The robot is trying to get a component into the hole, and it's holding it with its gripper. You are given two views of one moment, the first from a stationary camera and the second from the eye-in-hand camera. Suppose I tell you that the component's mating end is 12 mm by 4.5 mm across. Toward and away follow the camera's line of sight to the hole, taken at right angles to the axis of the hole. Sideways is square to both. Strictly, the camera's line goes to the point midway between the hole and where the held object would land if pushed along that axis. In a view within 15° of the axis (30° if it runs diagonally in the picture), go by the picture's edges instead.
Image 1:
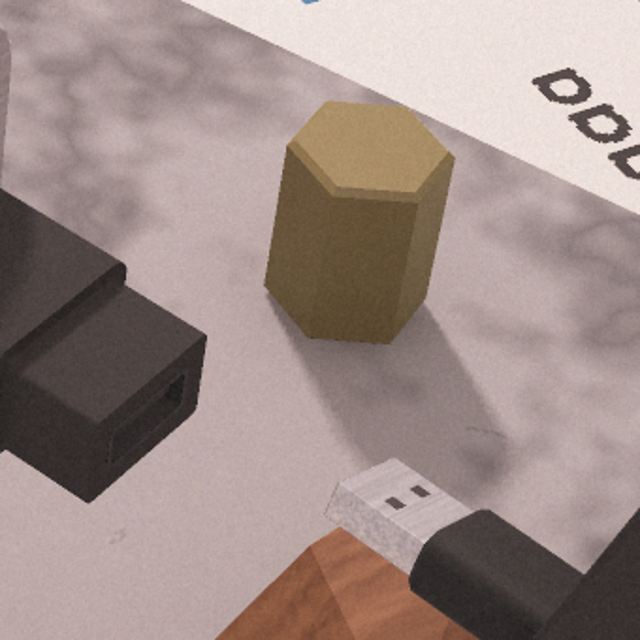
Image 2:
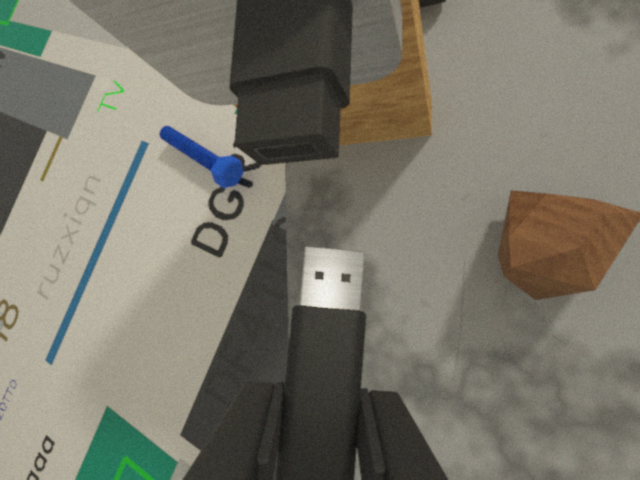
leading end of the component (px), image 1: (358, 485)
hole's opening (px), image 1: (147, 418)
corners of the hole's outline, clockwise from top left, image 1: (113, 432), (184, 372), (179, 405), (109, 465)
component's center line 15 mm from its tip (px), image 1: (469, 562)
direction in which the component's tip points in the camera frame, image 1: [-0.72, -0.46, 0.52]
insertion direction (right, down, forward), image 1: [-0.76, -0.43, 0.49]
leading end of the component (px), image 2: (334, 249)
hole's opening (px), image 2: (287, 151)
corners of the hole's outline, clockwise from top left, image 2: (255, 149), (310, 143), (318, 152), (267, 158)
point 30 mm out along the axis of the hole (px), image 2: (279, 289)
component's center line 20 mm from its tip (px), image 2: (326, 348)
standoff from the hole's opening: 21 mm
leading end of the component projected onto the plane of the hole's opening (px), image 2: (338, 151)
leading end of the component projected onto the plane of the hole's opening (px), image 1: (202, 387)
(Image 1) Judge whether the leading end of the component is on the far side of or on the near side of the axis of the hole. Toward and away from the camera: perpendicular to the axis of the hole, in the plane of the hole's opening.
far side
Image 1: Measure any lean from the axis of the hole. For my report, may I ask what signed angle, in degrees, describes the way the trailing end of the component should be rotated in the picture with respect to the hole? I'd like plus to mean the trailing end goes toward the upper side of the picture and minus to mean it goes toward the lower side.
+3°
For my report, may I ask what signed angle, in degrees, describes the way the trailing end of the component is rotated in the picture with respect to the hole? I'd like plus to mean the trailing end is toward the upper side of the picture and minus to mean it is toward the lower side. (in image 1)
-3°
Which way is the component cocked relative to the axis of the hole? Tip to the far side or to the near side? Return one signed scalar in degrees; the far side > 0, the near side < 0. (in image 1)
1
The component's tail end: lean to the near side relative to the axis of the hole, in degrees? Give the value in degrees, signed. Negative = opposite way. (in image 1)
1
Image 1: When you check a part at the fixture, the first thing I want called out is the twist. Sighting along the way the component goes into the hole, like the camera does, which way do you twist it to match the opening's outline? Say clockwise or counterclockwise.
counterclockwise
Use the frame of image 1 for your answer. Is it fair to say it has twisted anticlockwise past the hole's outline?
No
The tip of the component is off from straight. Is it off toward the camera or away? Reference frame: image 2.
toward
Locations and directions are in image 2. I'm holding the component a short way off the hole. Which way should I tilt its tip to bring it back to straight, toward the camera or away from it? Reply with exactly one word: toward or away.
away
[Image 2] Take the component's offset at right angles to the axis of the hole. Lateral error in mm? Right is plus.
11 mm
